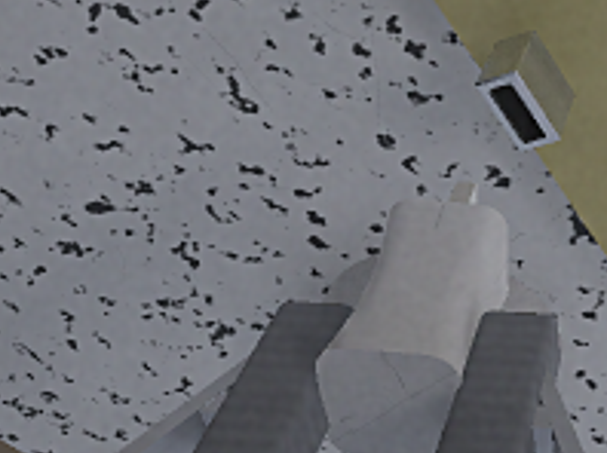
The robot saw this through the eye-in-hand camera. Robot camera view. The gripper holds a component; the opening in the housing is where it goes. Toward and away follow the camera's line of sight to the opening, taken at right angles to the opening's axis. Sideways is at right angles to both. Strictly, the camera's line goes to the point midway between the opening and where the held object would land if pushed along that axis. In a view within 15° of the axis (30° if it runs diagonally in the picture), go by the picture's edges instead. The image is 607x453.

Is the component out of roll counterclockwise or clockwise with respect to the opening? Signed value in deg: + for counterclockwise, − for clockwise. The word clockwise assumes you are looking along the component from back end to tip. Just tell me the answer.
-29
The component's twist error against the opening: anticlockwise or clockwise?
The twist error is clockwise.
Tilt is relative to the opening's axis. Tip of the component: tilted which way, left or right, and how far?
2° to the left
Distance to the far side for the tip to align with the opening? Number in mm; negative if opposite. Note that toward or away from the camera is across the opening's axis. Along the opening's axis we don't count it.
-1
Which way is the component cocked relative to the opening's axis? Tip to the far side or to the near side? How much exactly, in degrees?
far side, 2°
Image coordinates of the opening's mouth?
[517, 114]
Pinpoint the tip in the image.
[468, 207]
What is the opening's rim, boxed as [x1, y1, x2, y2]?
[489, 85, 544, 142]
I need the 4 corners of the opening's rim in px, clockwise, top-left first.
[489, 91], [510, 85], [544, 136], [524, 142]
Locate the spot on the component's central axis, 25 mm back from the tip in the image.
[402, 381]
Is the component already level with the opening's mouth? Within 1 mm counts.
no
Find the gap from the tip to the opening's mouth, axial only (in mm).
18 mm
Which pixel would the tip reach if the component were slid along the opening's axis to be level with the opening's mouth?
[507, 117]
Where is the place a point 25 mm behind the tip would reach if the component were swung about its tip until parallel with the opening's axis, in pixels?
[392, 382]
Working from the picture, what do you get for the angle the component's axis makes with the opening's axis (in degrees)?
3°
